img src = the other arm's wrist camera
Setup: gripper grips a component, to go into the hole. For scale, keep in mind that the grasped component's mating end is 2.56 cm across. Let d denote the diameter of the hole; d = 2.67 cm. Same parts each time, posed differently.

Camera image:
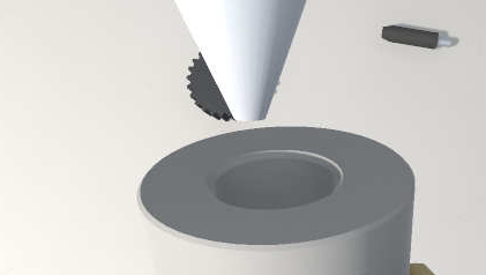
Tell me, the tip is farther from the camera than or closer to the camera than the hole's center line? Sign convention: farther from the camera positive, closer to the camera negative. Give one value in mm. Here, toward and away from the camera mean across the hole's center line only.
3.7
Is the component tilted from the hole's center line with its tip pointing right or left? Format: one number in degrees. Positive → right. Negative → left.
-2
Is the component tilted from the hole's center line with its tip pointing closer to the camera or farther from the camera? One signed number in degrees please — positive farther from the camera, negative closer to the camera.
-10
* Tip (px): [250, 118]
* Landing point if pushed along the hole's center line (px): [255, 171]

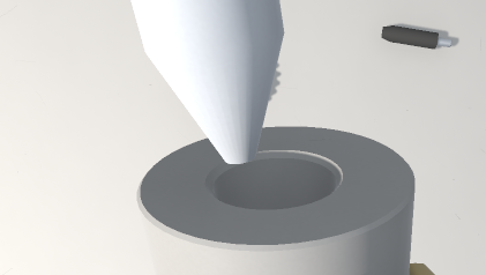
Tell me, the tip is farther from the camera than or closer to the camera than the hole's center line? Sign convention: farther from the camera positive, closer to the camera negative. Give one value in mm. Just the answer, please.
-0.6
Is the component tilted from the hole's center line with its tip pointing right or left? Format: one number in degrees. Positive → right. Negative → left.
5
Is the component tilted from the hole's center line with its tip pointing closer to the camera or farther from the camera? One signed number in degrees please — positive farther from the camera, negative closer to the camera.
-3
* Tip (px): [240, 158]
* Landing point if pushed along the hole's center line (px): [243, 180]

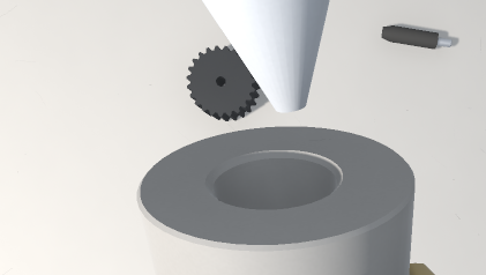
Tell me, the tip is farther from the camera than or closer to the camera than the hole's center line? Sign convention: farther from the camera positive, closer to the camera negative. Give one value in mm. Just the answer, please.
4.0
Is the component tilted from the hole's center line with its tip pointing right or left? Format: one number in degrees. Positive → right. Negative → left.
7
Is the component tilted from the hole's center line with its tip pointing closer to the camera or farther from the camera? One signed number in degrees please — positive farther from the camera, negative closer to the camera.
-3
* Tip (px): [290, 107]
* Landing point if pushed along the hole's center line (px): [294, 167]

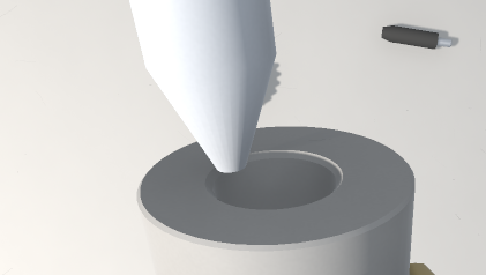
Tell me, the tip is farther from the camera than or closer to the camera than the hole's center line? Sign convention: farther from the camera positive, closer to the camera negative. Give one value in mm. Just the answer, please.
6.4
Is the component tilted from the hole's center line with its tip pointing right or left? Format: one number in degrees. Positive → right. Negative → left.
2
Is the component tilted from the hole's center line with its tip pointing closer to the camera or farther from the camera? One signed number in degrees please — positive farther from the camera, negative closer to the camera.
-2
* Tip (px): [231, 166]
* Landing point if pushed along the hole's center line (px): [231, 168]

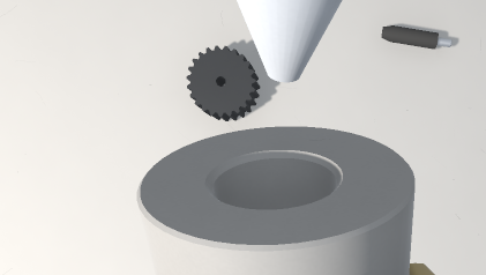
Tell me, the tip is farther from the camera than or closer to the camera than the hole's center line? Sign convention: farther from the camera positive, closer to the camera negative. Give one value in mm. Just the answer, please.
1.2
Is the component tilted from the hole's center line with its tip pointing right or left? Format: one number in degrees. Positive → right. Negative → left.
-6
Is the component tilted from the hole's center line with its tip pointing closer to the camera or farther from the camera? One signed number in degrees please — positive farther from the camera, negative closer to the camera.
12
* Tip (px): [283, 74]
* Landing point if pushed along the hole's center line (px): [290, 173]

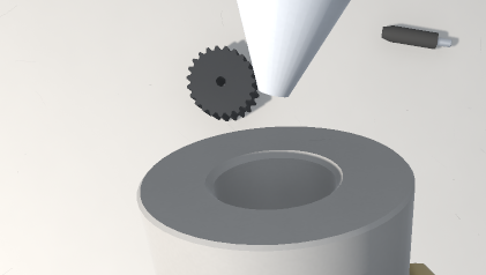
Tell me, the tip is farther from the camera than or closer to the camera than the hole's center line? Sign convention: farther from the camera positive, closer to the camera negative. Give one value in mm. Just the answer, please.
6.2
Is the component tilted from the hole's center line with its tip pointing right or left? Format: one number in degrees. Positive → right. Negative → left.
-14
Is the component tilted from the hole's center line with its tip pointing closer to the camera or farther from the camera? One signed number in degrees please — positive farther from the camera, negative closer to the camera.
-6
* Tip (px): [273, 92]
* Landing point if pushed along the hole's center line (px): [279, 164]

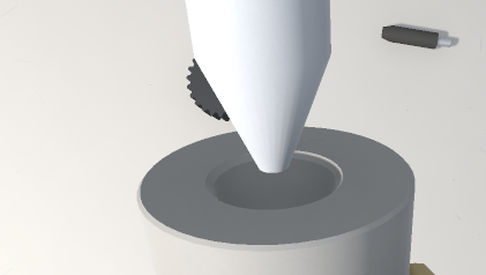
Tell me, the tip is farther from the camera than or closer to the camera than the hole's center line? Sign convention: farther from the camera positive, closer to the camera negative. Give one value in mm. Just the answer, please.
0.0
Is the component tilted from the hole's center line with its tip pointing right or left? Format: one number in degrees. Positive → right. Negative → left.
0
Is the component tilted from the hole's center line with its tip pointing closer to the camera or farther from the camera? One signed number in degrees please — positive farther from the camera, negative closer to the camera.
0
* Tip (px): [273, 166]
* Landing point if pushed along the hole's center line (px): [274, 176]

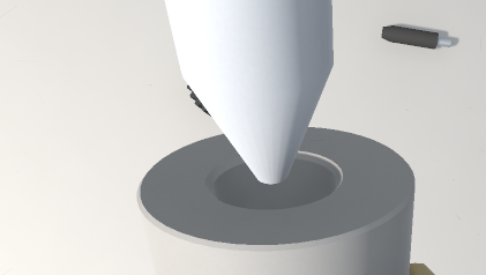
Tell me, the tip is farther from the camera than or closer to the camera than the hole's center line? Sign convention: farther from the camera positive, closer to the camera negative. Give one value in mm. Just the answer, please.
-8.3
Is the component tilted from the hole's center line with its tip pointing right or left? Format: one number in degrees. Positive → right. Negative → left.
2
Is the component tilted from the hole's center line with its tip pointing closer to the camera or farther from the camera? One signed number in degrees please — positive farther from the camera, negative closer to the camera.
11
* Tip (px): [272, 174]
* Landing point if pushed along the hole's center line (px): [274, 194]
